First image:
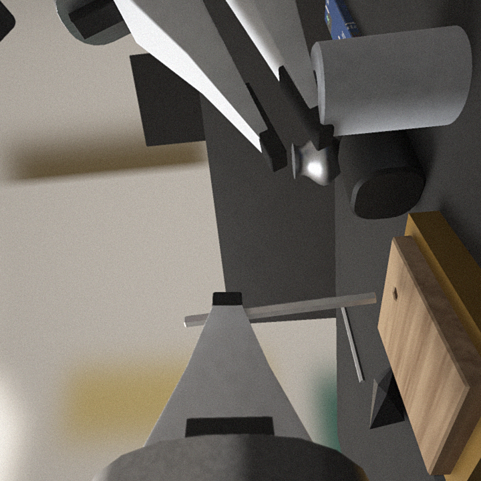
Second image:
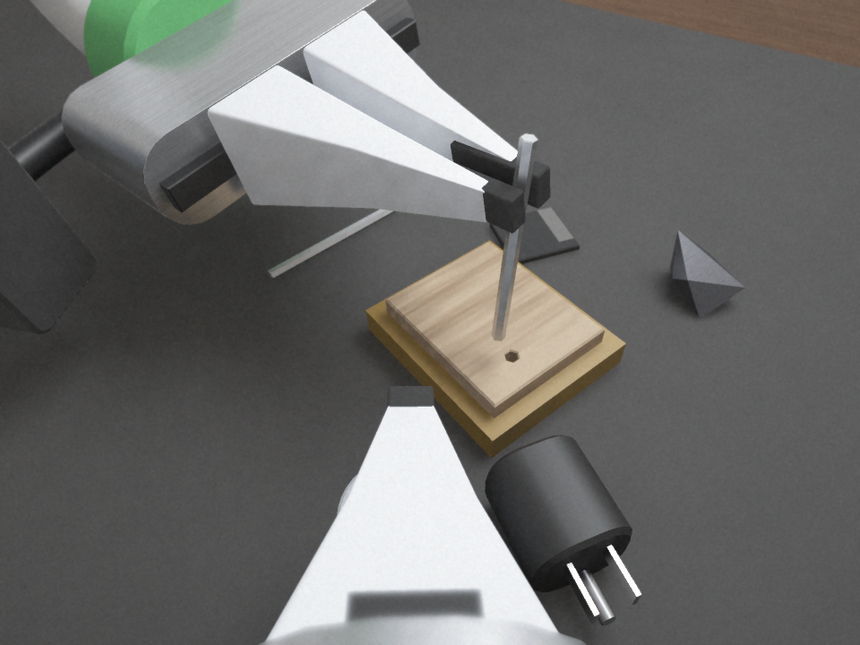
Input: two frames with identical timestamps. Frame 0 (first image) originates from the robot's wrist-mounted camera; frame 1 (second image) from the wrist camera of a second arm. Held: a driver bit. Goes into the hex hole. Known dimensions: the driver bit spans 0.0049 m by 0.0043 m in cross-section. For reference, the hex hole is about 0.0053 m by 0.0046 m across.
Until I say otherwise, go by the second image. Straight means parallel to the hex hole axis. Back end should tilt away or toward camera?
toward

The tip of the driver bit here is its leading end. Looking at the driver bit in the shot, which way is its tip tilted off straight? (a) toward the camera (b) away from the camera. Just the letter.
a

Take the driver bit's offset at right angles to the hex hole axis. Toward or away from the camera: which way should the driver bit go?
Toward the camera

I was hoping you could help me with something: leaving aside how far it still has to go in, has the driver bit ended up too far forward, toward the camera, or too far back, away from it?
back

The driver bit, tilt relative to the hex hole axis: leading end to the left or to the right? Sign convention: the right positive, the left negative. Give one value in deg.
-4

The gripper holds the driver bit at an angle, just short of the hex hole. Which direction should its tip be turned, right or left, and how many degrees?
Right, 4 degrees

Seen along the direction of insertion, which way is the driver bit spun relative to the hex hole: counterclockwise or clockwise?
It's spun counterclockwise.

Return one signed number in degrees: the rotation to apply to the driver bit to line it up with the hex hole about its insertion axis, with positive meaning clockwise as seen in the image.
10

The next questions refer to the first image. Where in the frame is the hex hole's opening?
[395, 293]

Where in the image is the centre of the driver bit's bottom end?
[375, 297]

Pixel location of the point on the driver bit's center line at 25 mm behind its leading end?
[310, 305]

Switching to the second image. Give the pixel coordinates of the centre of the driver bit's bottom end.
[498, 337]

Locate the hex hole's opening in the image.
[511, 356]

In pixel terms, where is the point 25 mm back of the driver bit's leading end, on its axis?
[506, 284]

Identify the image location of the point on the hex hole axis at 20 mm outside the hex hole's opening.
[514, 319]

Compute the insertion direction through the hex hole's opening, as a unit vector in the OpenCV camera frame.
[0.05, 0.67, 0.75]

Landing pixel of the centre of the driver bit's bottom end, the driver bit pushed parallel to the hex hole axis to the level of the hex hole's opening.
[497, 353]

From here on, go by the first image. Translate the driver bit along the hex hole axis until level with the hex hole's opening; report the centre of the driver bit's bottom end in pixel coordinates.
[399, 295]

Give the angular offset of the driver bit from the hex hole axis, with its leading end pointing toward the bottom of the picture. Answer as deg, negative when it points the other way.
-3

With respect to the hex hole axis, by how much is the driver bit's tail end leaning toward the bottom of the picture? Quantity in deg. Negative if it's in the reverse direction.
3
